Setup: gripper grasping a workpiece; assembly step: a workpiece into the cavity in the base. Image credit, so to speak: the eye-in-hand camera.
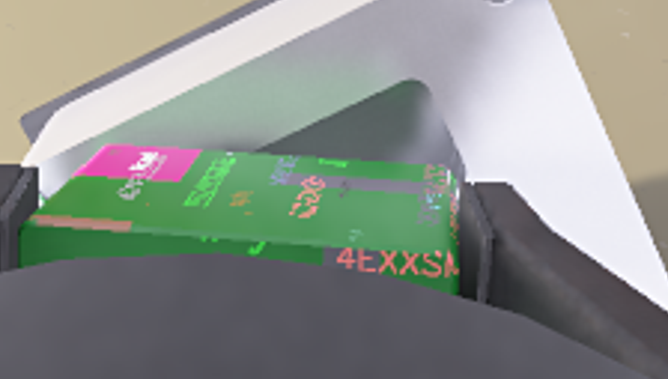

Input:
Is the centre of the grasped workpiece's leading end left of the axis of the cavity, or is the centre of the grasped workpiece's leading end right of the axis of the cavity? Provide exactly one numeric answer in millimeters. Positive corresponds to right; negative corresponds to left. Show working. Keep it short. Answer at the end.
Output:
Leading end at [271, 213], cavity at [283, 204]
Gap along the axis ≈ 6.5 mm
Pushed straight in, it lands at [271, 199]
Its miss has a component of 12.6 px left
Scale that way ≈ 6.56 px/mm
Offset = 12.6 / 6.56 = 1.9 mm
Final answer: -1.9

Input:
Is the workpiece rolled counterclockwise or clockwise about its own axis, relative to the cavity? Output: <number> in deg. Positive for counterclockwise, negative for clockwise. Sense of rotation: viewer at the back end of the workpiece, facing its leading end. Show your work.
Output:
Across its leading end, its midline runs from [100, 200] to [448, 225]
Matched to the cavity, that would run from [119, 279] to [433, 141]
So it's rolled about 28° clockwise
Final answer: -28

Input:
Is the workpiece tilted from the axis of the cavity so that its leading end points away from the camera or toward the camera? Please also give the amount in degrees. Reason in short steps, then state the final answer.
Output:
Leading end at [271, 213]
20 mm back along its center line: [253, 252]
If it were straight, that would be at [270, 258]
The difference has a component of 5.7 px toward the camera
At about 7.0 px/mm, that's 5.7 / 7.0 = 0.8 mm
Its back end leans asin(0.8 / 20) = 2° that way, so its leading end points away from the camera
Final answer: Away, 2°

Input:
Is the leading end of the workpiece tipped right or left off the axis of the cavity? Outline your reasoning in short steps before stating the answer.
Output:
Leading end at [271, 213]
20 mm back along its center line: [253, 252]
If it were straight, that would be at [270, 258]
The difference has a component of 17.0 px left
At about 7.43 px/mm, that's 17.0 / 7.43 = 2.3 mm
Its back end leans asin(2.3 / 20) = 7° that way, so its leading end points right
Final answer: Right

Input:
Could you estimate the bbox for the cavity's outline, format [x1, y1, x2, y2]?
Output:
[98, 71, 473, 327]

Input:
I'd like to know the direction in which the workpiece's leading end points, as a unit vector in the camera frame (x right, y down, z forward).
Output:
[0.17, -0.27, 0.95]
